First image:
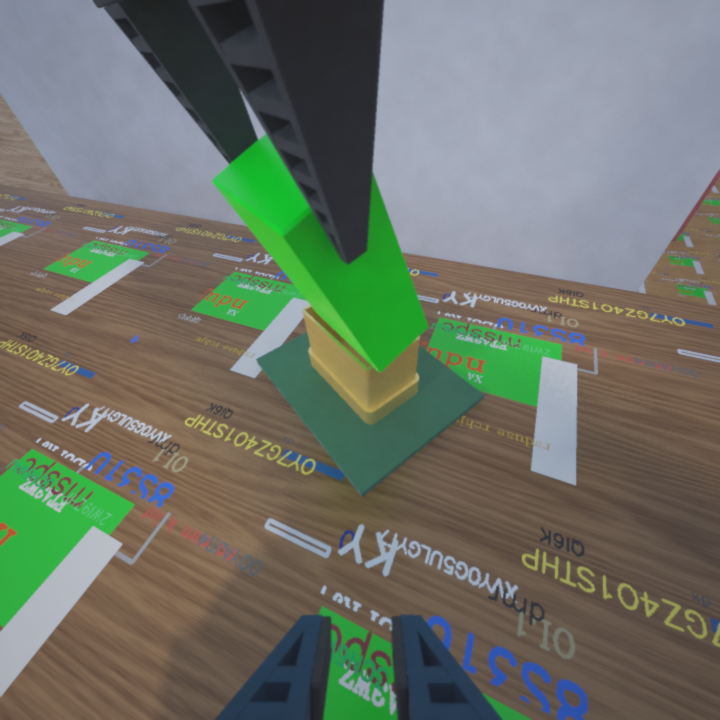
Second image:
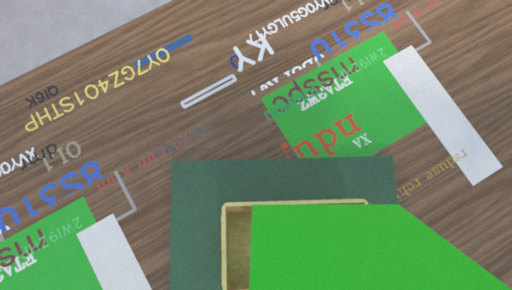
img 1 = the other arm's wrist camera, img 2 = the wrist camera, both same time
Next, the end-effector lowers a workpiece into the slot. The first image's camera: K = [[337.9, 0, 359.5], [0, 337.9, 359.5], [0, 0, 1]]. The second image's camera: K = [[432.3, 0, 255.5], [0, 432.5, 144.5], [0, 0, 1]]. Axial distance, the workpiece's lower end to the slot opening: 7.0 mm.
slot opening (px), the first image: (357, 322)
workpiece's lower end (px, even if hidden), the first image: (368, 320)
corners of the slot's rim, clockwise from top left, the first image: (304, 309), (350, 286), (417, 336), (367, 368)
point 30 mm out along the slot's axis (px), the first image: (353, 272)
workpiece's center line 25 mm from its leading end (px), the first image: (349, 288)
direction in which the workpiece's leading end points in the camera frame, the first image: [0.36, 0.47, 0.81]
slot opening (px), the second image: (297, 245)
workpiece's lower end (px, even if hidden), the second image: (324, 242)
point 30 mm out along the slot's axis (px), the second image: (308, 241)
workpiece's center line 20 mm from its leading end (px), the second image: (333, 263)
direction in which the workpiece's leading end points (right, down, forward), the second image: [0.00, -0.11, 0.99]
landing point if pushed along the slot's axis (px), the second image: (321, 243)
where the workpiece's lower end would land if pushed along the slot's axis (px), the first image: (369, 331)
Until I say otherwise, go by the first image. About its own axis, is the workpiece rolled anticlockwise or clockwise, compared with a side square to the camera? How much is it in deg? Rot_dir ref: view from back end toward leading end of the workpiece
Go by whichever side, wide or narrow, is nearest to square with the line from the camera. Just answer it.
15° anticlockwise
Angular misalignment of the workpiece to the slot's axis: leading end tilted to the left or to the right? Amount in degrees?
18° right
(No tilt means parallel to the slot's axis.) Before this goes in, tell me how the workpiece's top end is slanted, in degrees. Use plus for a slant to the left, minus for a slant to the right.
+18°
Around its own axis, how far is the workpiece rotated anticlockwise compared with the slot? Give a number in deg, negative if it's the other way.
-2
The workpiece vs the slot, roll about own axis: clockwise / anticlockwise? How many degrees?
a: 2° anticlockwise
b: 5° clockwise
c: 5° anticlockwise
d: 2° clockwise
d
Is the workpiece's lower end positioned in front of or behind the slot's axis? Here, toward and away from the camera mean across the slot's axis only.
in front
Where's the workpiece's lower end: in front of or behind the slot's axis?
in front
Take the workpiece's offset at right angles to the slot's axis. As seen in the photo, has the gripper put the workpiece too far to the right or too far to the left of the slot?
It has put it too far to the right.
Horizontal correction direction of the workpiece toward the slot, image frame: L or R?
L
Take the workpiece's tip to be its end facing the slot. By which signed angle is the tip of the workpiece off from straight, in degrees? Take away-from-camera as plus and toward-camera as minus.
+11°
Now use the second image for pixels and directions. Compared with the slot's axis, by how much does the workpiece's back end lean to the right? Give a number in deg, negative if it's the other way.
-1
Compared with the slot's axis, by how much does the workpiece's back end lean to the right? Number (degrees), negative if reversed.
-1
